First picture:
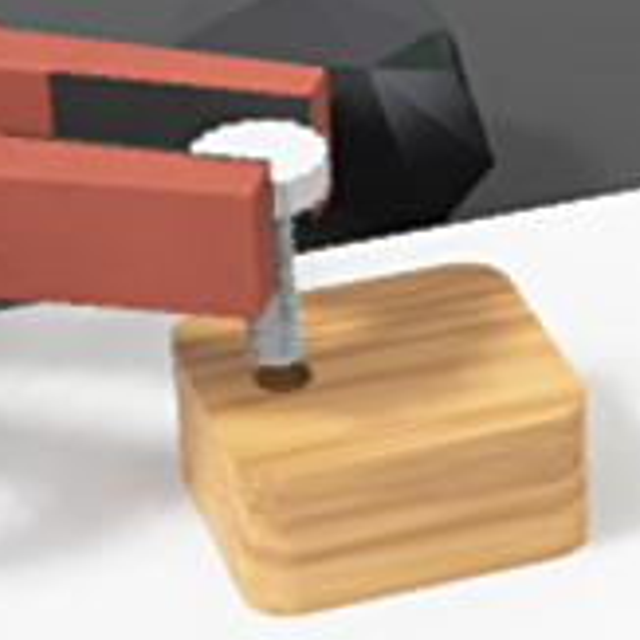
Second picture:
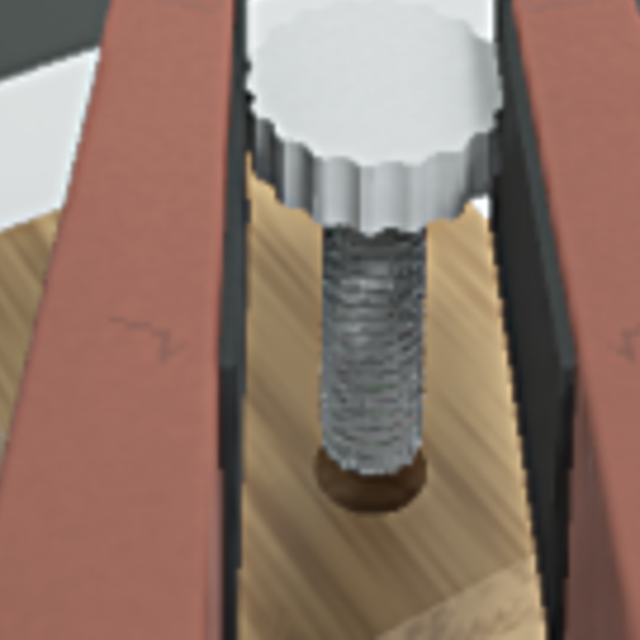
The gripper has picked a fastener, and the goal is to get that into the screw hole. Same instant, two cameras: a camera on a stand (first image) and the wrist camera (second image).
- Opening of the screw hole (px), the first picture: (283, 376)
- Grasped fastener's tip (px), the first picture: (276, 352)
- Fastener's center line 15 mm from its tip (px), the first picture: (264, 231)
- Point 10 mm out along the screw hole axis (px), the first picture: (277, 297)
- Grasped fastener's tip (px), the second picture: (371, 436)
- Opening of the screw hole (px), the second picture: (370, 469)
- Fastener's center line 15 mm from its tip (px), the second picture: (374, 220)
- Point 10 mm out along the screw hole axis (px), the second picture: (372, 326)
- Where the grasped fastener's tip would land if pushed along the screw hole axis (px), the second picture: (370, 477)
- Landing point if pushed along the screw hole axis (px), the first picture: (277, 375)
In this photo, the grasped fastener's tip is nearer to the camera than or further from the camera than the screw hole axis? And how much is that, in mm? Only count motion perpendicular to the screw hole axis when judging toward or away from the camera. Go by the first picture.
0.2 mm further
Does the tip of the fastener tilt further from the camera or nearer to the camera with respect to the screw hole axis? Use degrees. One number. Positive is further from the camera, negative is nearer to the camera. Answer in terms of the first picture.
0
